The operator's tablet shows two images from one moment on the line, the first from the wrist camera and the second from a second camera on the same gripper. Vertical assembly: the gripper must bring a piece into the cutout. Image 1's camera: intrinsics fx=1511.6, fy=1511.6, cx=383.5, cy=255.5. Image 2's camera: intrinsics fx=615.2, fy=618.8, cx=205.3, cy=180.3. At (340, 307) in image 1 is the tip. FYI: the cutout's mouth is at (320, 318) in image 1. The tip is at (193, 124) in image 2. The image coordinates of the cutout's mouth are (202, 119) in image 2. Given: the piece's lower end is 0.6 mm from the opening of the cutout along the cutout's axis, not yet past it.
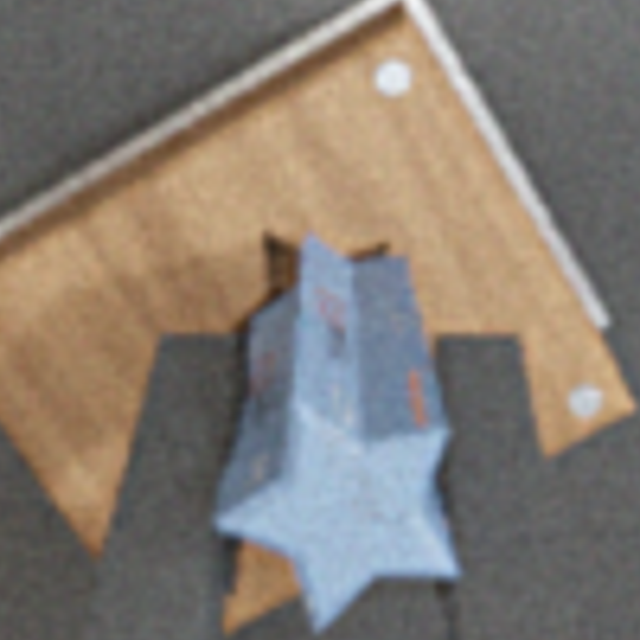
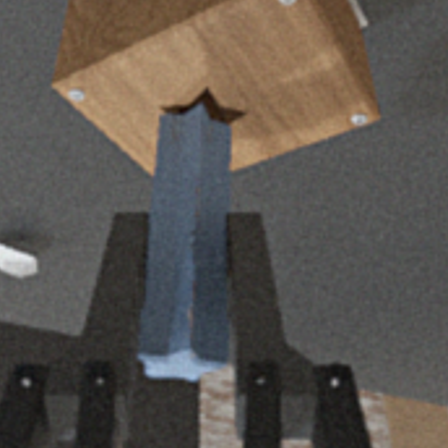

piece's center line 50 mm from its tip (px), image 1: (343, 420)
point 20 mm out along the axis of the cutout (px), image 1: (313, 362)
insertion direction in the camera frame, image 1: [0.00, -0.25, 0.97]
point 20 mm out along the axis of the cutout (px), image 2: (202, 170)
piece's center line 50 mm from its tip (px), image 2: (185, 267)
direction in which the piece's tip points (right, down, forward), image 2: [0.03, -0.83, 0.55]
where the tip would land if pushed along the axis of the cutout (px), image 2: (193, 123)
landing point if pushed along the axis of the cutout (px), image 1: (341, 305)

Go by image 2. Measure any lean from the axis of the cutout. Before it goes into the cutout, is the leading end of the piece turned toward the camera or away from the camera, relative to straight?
toward

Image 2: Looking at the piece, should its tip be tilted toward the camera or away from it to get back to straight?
away

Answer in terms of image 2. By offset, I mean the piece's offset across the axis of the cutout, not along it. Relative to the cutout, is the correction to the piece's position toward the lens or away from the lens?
Toward the lens

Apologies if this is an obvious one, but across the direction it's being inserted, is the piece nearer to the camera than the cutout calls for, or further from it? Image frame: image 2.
further

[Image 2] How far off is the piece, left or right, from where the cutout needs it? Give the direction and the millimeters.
3.0 mm left

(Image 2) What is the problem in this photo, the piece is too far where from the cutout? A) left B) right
A

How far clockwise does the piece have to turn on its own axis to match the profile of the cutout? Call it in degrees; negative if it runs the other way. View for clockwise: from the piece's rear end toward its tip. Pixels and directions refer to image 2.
-8

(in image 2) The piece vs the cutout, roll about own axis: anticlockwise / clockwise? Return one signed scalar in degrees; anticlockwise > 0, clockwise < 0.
-8

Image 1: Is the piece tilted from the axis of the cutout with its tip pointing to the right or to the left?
left

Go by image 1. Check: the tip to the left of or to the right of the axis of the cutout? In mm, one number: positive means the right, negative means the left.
2.8

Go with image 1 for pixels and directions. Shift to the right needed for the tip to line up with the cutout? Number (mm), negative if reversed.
-2.8
